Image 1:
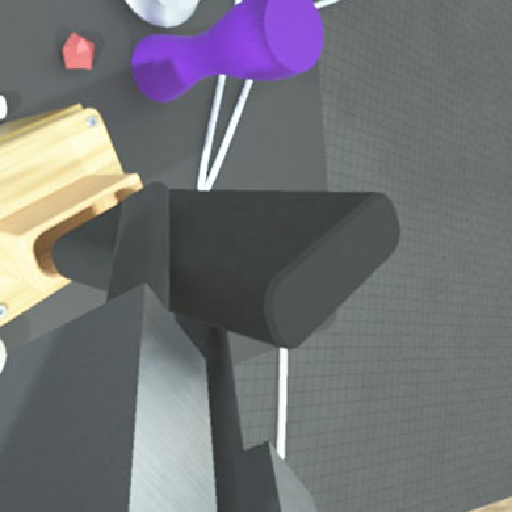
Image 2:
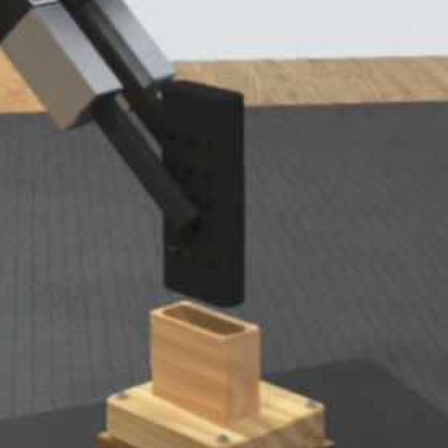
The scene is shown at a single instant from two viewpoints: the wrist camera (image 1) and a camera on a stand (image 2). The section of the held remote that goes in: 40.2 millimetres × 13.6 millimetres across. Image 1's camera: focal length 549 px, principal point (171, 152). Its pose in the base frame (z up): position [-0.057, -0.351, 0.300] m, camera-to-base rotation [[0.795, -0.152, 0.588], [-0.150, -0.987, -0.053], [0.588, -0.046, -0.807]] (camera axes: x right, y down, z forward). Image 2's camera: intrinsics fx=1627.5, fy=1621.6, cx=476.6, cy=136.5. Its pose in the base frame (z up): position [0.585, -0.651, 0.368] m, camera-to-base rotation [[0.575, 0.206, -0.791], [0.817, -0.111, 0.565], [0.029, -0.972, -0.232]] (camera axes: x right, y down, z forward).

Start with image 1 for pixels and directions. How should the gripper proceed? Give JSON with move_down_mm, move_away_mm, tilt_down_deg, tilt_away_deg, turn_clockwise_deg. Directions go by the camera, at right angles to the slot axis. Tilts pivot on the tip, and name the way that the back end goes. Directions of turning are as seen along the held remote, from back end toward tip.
{"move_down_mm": 0.0, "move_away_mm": 0.0, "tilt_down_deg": 0, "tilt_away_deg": 0, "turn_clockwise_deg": 0}
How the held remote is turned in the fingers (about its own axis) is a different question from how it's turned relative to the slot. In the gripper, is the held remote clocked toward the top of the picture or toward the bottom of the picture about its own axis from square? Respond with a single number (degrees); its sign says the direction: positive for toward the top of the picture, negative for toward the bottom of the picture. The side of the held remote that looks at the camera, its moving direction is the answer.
15
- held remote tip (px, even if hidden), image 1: (109, 231)
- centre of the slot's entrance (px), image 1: (93, 229)
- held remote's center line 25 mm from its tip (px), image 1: (156, 238)
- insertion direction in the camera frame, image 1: [-0.59, 0.05, 0.81]
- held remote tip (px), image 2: (204, 294)
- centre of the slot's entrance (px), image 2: (204, 319)
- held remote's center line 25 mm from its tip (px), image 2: (203, 234)
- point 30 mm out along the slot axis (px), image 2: (203, 247)
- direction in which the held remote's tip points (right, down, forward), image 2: [-0.03, 0.97, 0.23]
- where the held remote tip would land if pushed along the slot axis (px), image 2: (204, 319)
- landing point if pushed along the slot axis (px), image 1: (93, 229)
